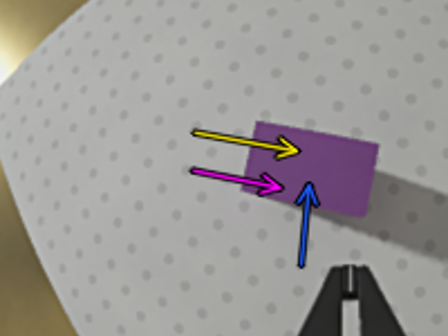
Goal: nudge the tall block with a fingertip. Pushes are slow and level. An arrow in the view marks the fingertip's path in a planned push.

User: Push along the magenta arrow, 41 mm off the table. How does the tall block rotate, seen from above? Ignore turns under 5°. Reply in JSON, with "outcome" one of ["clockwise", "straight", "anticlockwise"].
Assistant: {"outcome": "anticlockwise"}
